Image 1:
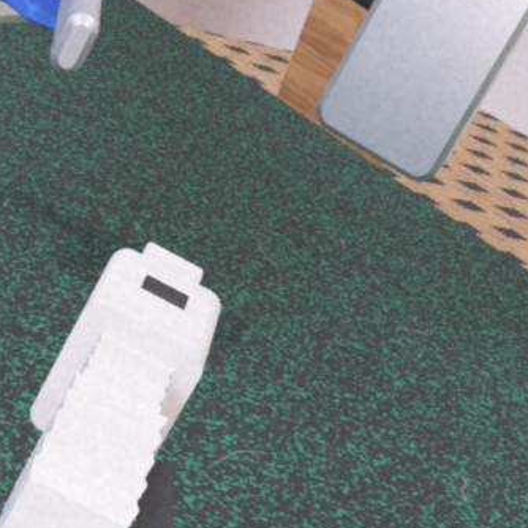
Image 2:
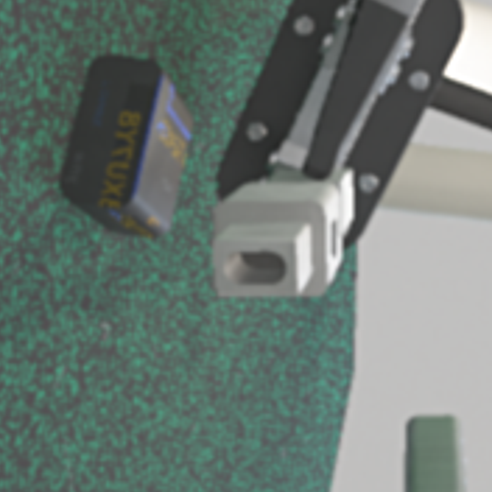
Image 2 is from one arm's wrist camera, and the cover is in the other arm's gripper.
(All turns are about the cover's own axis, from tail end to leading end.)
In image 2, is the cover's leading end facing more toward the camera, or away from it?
toward
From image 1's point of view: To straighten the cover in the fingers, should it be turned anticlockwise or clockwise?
anticlockwise
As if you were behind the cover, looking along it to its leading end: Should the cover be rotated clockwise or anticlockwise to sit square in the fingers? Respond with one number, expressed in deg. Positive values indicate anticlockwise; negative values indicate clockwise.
+27
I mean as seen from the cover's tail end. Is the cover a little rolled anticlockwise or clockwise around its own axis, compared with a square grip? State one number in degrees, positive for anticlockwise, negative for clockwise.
-27
